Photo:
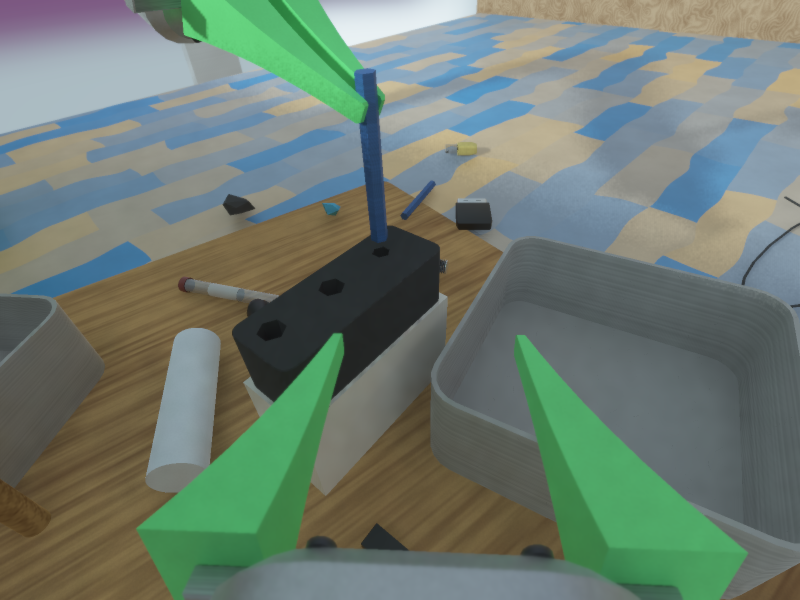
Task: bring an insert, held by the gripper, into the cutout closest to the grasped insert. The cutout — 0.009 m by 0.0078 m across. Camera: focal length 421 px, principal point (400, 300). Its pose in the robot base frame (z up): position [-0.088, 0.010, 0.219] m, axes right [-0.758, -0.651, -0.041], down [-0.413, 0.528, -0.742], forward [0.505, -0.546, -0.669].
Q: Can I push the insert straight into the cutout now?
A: Yes. It's lined up and straight, so guide it straight in.
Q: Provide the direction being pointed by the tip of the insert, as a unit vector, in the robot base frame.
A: [0.00, 0.00, -1.00]
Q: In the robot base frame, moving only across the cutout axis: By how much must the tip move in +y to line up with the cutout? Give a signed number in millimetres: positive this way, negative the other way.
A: 0
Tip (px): (379, 238)
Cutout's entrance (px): (380, 251)
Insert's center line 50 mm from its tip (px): (370, 135)
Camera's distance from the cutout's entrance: 21.2 cm
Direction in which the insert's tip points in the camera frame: [0.04, 0.74, 0.67]
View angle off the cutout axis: 55 degrees
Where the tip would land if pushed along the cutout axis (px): (380, 251)
